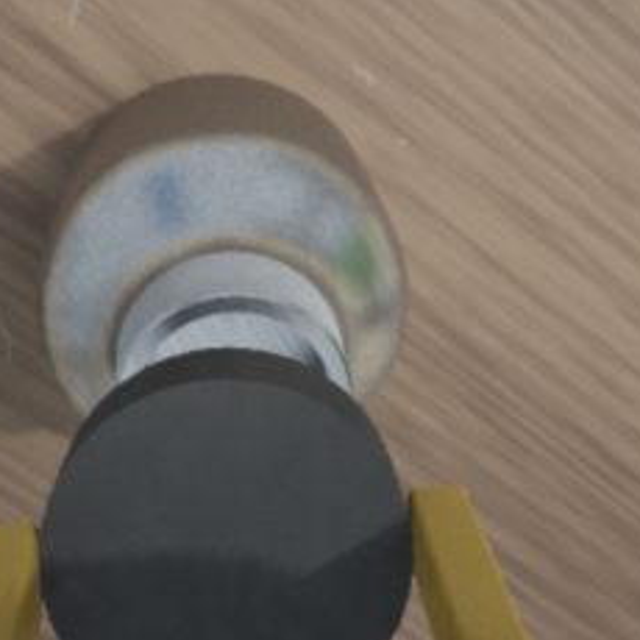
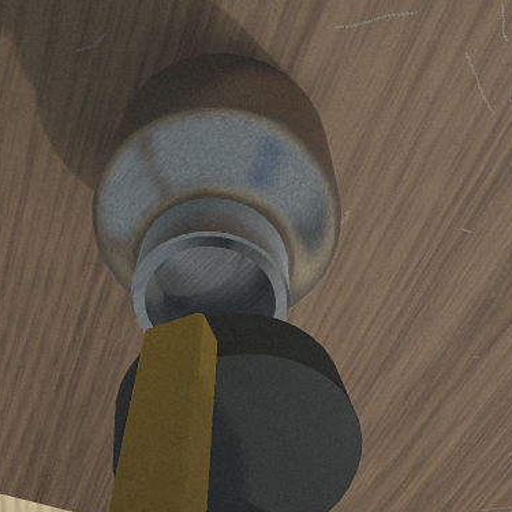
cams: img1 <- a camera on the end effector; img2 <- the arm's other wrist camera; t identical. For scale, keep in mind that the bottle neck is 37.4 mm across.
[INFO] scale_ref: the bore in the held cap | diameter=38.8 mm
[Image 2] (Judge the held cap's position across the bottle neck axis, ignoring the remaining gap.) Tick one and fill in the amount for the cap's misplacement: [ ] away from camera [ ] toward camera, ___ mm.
Toward camera, 5 mm
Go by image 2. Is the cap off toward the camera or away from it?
toward
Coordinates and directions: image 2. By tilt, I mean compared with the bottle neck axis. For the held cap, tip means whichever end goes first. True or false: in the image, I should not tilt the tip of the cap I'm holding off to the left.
True
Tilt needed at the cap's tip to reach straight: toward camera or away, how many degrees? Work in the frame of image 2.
Toward, 6°
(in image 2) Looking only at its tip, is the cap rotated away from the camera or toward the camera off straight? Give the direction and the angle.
Away from the camera, 6°
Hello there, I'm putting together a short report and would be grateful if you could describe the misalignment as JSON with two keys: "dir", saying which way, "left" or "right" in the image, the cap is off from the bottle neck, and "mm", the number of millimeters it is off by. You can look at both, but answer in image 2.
{"dir": "right", "mm": 6}
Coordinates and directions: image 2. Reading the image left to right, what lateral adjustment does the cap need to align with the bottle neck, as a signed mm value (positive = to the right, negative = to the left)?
-6 mm
